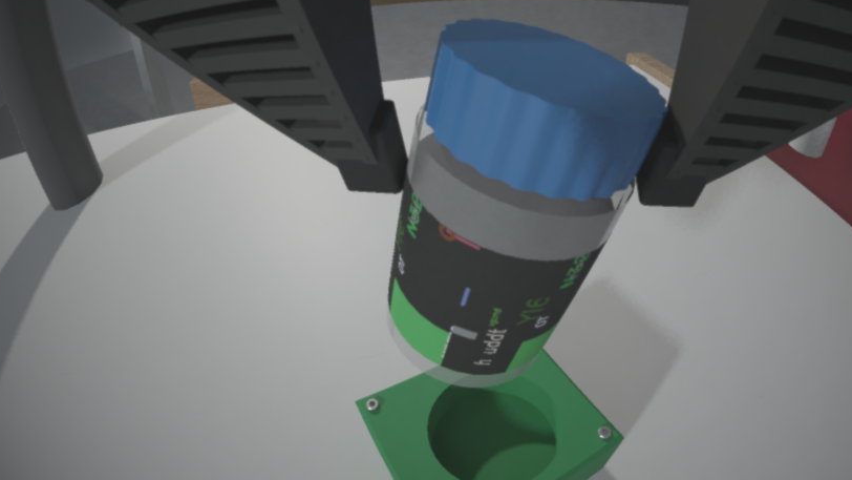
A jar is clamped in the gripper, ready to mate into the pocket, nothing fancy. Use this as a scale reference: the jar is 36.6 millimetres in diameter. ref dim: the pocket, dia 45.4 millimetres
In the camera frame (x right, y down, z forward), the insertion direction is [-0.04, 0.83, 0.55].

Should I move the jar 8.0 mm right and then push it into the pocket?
Not yet. Tilt the jar's back end 13° left, pivoting on its bottom. Then make that move, and slide it straight in.
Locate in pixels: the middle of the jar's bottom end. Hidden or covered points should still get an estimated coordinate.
[465, 321]
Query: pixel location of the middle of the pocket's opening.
[494, 426]
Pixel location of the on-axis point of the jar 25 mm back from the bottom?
[492, 246]
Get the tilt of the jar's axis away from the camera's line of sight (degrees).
37
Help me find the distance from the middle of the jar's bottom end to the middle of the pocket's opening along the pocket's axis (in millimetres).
59.6
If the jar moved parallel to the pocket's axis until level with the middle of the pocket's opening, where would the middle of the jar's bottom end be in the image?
[470, 424]
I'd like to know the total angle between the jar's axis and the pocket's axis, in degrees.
13
